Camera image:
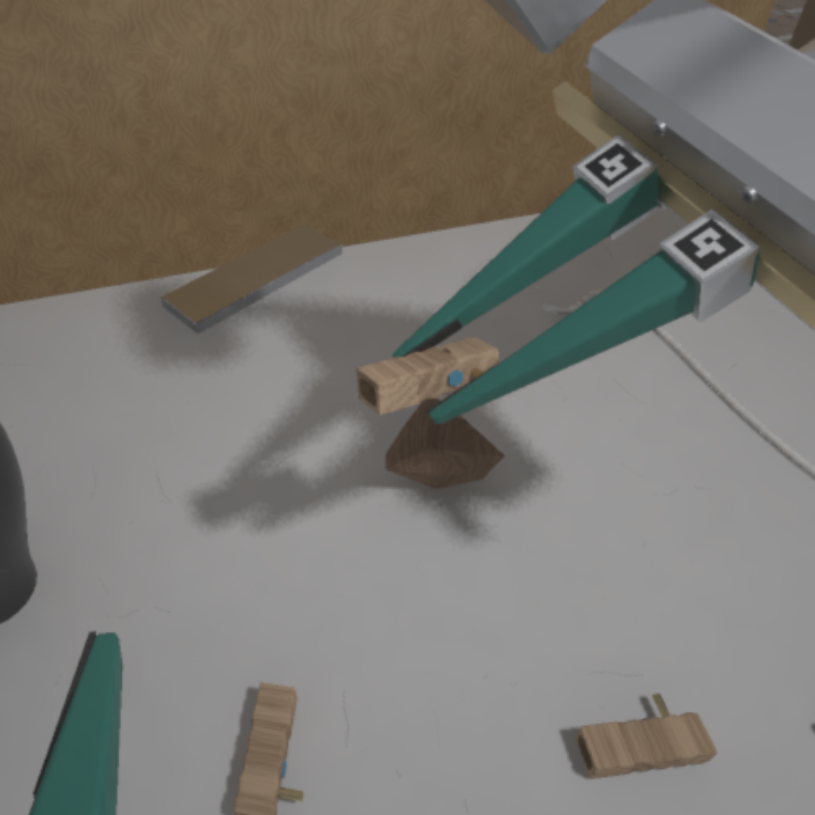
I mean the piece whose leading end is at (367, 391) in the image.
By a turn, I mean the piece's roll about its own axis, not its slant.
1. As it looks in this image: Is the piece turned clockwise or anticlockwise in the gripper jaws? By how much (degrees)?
Anticlockwise, 28 degrees

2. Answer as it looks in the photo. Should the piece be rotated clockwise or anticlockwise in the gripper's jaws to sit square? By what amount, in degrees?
Clockwise, 28 degrees
